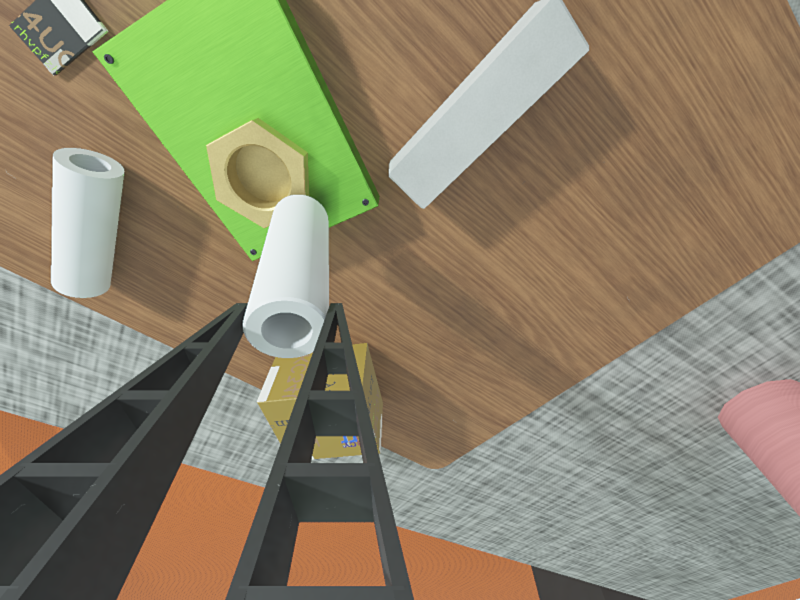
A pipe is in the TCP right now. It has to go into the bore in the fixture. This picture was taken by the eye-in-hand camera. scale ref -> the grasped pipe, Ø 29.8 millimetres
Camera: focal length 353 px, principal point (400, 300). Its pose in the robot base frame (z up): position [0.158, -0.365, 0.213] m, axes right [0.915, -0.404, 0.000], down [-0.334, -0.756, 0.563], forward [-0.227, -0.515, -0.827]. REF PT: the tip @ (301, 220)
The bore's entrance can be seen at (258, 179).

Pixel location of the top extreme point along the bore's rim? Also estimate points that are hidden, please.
(250, 146)
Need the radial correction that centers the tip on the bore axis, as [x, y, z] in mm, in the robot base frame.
[-9.8, 28.0, 0.0]
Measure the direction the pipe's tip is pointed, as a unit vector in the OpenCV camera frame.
[-0.16, -0.61, 0.77]
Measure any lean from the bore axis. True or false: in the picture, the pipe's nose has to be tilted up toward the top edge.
False
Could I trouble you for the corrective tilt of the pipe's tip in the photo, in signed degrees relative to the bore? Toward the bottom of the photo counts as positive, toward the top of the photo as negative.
+4°
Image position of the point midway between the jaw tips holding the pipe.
(290, 309)
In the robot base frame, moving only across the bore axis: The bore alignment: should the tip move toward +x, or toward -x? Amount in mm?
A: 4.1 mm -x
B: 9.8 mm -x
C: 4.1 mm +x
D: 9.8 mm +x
B
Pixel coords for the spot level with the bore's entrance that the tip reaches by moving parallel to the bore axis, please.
(302, 218)
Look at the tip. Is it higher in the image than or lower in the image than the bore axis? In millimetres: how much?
21.7 mm lower
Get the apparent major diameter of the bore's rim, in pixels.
70
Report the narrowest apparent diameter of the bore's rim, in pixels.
56
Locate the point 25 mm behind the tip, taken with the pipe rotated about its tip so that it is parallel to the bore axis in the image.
(289, 239)
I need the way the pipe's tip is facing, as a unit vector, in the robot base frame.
[-0.12, 0.13, -0.98]
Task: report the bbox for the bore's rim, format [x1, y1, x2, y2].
[226, 146, 289, 209]
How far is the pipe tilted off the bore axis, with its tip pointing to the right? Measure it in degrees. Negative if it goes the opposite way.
-9
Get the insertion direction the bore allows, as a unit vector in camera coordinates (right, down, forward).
[0.00, -0.56, 0.83]
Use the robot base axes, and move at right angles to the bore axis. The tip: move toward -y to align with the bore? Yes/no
No
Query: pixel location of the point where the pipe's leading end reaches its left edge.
(273, 222)
